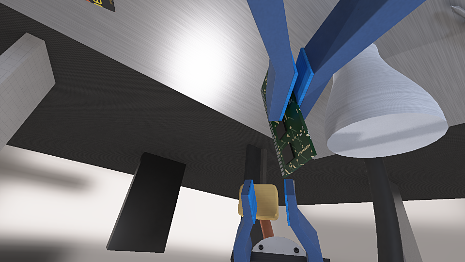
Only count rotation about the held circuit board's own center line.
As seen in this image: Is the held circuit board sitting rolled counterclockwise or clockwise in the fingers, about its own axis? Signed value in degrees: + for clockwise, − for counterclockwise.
-8.7
